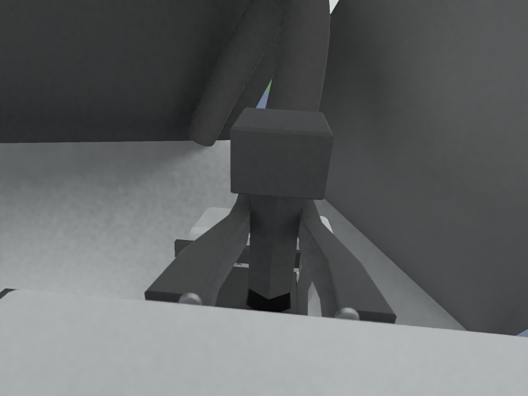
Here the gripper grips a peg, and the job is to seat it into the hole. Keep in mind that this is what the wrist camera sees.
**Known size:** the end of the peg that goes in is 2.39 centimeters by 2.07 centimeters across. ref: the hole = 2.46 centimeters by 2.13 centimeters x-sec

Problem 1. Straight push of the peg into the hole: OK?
Yes. It's lined up and straight, so push it straight in.
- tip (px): (270, 280)
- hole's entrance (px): (268, 296)
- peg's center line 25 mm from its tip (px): (273, 239)
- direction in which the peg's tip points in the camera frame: [-0.05, 0.88, 0.47]
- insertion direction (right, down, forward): [-0.05, 0.88, 0.47]
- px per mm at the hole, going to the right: 2.0
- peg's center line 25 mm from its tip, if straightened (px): (273, 239)
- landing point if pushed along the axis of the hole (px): (268, 296)
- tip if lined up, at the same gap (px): (269, 281)
